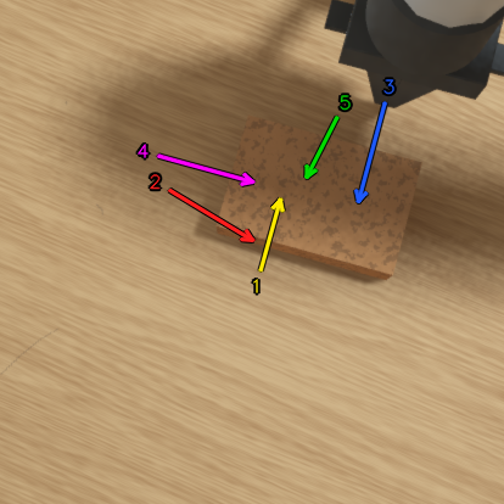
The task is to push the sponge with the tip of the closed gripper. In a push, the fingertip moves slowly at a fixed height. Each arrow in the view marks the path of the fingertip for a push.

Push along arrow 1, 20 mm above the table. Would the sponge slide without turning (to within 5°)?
No.

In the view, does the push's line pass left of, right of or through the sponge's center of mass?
Left of it

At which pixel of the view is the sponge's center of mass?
[317, 198]

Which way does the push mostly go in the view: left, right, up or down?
up
